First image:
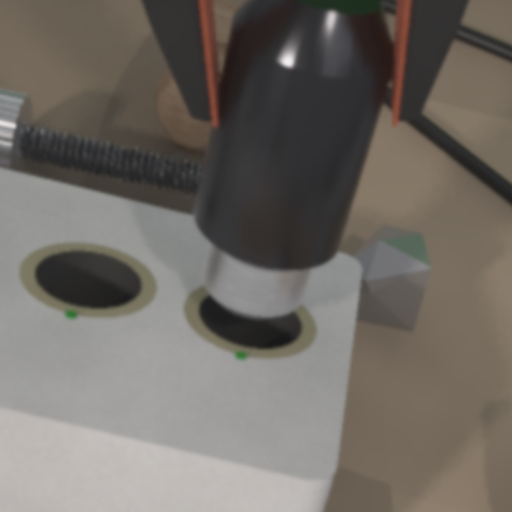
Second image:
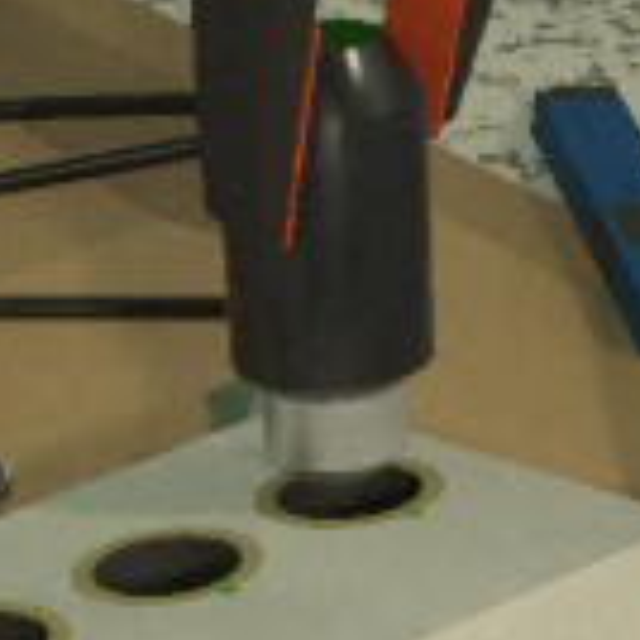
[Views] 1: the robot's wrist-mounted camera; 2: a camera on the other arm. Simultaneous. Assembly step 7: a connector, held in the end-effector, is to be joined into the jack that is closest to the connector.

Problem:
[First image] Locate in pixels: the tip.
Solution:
(250, 297)
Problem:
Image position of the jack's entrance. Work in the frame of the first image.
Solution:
(250, 318)
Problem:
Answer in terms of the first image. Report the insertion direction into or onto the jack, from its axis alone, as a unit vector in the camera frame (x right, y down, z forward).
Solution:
[-0.22, 0.75, 0.62]
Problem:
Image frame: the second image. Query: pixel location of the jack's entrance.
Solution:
(348, 491)
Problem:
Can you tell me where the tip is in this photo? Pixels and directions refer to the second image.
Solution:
(337, 464)
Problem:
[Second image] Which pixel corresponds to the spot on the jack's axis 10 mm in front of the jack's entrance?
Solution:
(340, 414)
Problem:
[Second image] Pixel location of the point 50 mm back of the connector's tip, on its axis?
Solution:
(317, 59)
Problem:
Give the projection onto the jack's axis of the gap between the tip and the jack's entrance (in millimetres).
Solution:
3.8 mm
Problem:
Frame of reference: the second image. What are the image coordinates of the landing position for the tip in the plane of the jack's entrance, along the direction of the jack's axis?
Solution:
(340, 492)
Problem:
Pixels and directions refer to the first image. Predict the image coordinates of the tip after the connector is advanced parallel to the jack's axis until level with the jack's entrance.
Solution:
(246, 315)
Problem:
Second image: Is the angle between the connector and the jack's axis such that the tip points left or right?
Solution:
Left
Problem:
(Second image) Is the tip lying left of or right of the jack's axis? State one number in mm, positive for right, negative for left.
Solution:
-1.0
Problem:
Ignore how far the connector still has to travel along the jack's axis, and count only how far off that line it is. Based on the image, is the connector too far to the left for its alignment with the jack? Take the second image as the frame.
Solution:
Yes
